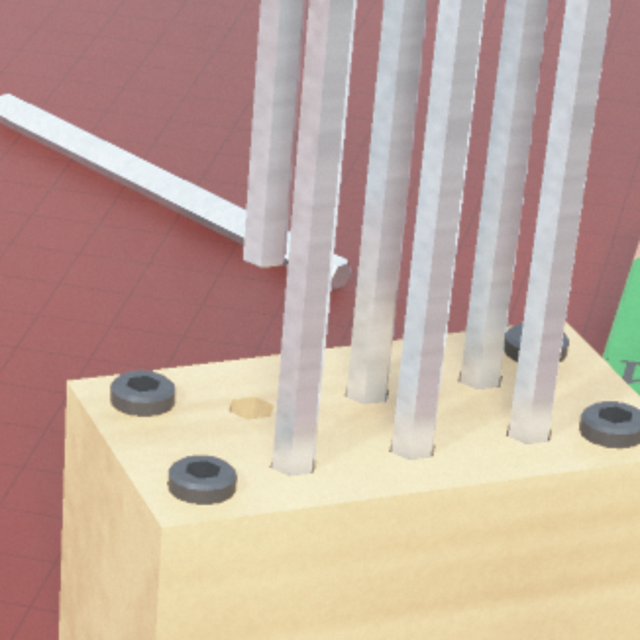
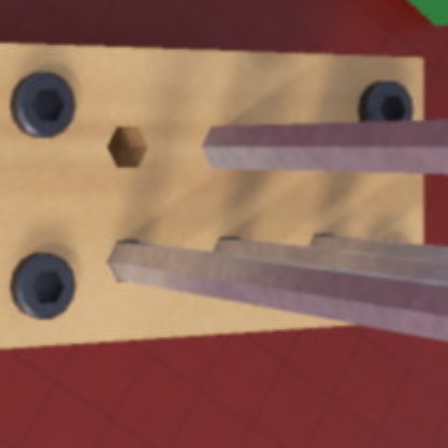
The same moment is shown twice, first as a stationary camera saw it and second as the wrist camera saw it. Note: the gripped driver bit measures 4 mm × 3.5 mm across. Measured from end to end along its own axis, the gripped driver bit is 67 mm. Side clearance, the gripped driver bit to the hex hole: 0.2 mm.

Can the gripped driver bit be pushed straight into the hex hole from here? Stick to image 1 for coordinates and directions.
Yes. It's lined up and straight, so push it straight in.
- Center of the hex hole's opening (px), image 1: (251, 408)
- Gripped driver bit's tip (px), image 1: (264, 259)
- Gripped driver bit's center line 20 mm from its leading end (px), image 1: (280, 42)
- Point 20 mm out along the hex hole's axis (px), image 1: (266, 205)
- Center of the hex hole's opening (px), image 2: (127, 146)
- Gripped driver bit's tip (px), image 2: (219, 147)
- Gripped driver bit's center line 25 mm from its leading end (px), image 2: (435, 146)
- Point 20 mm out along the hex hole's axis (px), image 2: (254, 146)
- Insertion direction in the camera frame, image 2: [-0.40, 0.00, 0.91]
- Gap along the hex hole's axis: 14.8 mm
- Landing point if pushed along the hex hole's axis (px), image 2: (129, 147)
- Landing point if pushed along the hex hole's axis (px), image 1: (253, 408)
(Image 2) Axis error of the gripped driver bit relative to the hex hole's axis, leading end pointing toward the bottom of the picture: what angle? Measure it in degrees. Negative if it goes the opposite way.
0
